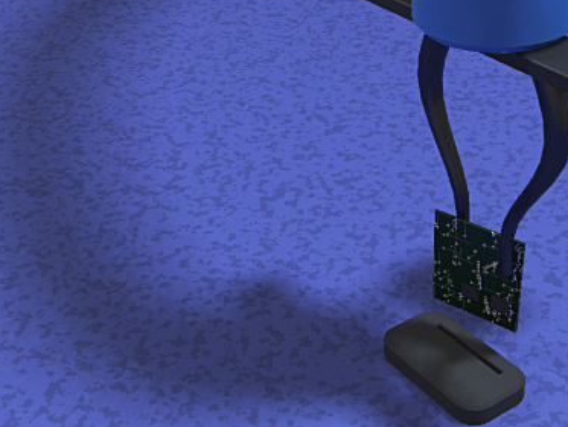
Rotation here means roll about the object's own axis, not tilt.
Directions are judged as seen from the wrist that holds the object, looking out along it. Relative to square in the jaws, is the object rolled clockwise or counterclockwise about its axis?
Counterclockwise
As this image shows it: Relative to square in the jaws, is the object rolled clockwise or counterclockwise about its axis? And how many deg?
18.8° counterclockwise
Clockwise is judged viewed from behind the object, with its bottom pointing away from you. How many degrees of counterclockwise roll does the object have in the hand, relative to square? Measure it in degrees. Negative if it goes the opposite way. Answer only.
18.8
